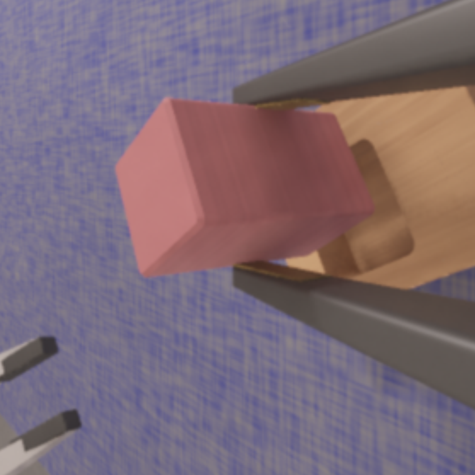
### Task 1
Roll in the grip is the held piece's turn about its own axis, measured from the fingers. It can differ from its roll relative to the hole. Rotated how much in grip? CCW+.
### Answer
+30°

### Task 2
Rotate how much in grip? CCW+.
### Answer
-30°

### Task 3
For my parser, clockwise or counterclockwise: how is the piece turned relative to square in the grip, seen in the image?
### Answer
counterclockwise

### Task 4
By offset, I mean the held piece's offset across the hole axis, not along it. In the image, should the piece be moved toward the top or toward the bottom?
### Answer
Bottom

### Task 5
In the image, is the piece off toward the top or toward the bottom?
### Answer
Top

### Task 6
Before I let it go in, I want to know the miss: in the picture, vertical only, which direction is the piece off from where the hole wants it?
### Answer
Up

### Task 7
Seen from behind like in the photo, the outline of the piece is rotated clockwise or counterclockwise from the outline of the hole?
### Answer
counterclockwise

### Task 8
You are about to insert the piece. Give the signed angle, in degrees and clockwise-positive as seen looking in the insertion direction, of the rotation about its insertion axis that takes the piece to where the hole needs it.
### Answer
+4°

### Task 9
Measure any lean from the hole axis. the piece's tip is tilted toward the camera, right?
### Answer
yes

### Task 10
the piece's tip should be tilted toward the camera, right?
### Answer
no

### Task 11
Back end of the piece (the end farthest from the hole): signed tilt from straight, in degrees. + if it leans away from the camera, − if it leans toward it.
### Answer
2°

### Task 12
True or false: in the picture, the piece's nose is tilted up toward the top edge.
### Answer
False

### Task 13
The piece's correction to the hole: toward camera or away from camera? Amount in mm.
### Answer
Toward camera, 1 mm.

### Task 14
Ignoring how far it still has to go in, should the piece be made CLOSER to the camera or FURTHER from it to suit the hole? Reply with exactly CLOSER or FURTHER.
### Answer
CLOSER
